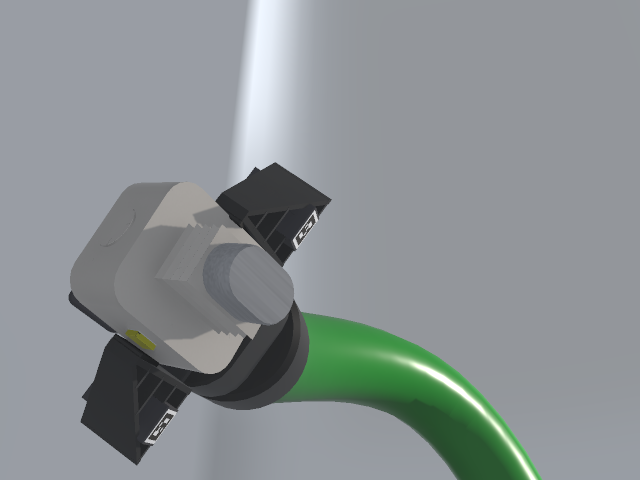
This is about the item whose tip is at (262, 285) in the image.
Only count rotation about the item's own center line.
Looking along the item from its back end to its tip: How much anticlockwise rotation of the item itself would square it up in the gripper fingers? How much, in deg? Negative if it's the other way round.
-3

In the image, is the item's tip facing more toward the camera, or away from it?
toward

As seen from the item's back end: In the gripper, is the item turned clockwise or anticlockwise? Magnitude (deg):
3° anticlockwise

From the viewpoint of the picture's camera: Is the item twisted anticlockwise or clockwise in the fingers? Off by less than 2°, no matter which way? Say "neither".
clockwise
